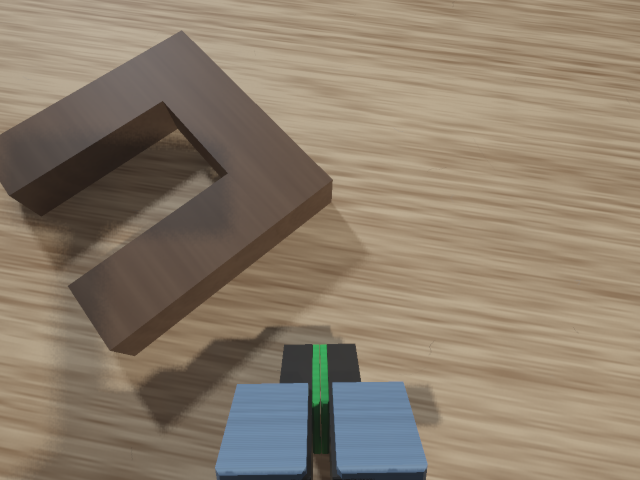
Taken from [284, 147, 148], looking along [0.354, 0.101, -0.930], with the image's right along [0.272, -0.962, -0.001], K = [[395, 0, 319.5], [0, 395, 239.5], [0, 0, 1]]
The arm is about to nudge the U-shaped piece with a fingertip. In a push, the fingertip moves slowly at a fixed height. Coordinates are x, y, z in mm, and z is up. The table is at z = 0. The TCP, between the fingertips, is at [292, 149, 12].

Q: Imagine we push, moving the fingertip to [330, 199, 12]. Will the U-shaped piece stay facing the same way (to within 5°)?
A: Yes
